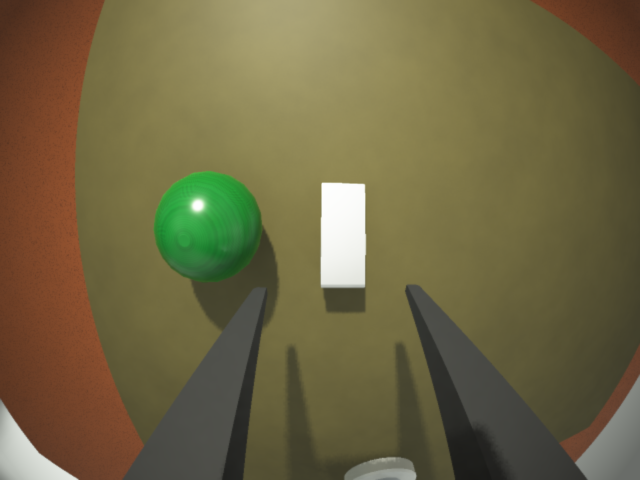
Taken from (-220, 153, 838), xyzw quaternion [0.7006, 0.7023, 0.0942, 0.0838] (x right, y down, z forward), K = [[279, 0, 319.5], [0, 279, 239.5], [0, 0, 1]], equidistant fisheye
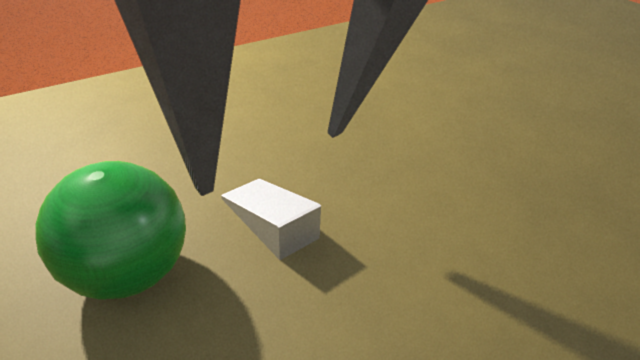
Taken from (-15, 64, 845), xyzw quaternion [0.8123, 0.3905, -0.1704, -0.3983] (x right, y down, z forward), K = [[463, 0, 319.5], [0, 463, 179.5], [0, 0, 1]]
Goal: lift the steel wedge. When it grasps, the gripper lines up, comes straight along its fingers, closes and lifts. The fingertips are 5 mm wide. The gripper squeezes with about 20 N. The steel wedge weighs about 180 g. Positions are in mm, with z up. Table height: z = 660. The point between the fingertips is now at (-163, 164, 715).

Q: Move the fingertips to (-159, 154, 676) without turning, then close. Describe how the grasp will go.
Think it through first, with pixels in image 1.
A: Open fingertips: (262, 269) and (372, 268)
Their height above the table: 16 mm
Way in: clear.
The fingers overlap it by 8 mm from their tips.
Width at the pads: 28 mm
Once gripped, the pads press on it about 5° from head-on.
Weight: about 180 g
Center of mass: (342, 245)
The pads can hold that.
Answer: It's held firmly, and lifts cleanly.

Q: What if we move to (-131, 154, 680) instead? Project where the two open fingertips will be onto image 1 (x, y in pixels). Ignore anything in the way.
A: (263, 312) and (370, 310)

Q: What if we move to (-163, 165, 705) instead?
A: (273, 282) and (403, 280)

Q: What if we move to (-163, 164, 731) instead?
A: (261, 306) and (416, 302)

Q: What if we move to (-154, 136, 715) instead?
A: (216, 303) and (350, 305)

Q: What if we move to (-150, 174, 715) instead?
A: (288, 312) and (421, 308)

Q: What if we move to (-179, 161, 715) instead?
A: (259, 259) and (403, 257)

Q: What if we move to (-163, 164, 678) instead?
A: (276, 265) and (388, 264)
